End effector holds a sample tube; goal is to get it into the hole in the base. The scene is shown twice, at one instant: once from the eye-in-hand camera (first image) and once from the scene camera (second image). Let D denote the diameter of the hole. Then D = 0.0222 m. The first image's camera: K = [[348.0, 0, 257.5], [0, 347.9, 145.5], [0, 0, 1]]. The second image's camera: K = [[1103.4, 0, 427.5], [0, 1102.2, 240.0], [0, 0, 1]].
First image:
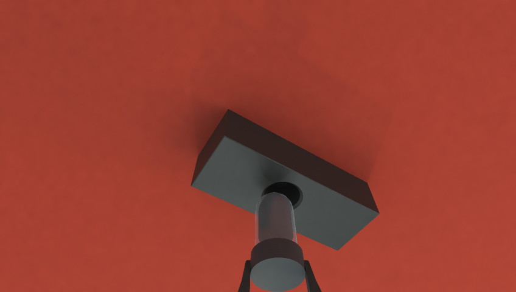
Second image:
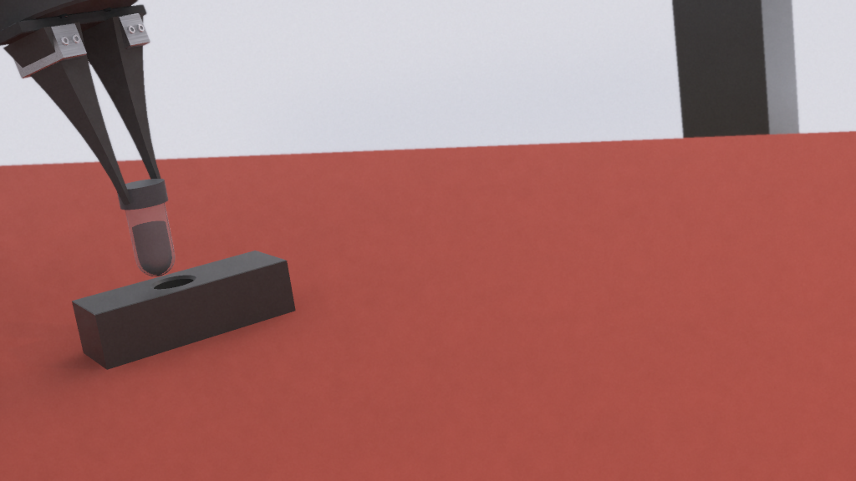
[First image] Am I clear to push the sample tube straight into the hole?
Not yet. Shift the sample tube 5 mm right and 5 mm away from the camera. Then slide it straight in.
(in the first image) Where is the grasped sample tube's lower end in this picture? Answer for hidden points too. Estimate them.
[273, 198]
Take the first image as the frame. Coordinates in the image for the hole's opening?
[282, 197]
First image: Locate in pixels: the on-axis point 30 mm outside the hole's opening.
[285, 236]
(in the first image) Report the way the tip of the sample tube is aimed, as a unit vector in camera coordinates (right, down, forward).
[0.00, -0.56, 0.83]
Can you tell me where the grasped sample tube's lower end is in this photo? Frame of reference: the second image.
[159, 275]
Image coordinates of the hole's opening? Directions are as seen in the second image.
[173, 282]
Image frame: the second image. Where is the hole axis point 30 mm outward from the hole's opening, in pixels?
[162, 229]
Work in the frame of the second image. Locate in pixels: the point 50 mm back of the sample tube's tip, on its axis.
[141, 186]
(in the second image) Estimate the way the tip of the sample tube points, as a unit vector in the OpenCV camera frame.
[0.14, 0.96, 0.24]
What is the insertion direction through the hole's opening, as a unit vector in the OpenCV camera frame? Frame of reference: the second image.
[0.14, 0.96, 0.24]
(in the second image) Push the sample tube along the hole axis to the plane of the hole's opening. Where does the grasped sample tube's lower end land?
[161, 285]
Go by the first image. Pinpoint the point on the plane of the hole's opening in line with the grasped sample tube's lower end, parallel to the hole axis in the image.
[273, 192]
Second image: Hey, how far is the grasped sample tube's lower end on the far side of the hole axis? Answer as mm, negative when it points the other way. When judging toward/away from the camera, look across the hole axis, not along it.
-1
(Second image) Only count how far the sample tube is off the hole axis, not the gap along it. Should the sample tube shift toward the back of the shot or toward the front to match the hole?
Toward the back
